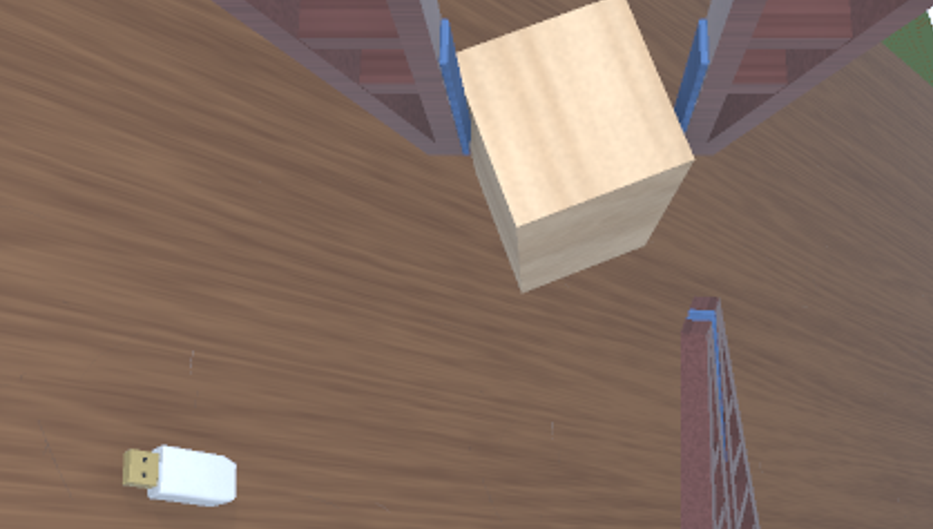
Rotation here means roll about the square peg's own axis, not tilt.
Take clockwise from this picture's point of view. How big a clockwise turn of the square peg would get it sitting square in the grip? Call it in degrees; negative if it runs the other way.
21
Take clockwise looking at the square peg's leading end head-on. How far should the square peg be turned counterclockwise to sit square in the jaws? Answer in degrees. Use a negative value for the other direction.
21
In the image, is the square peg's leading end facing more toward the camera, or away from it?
Away
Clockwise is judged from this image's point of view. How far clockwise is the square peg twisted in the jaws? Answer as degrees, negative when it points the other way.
-21
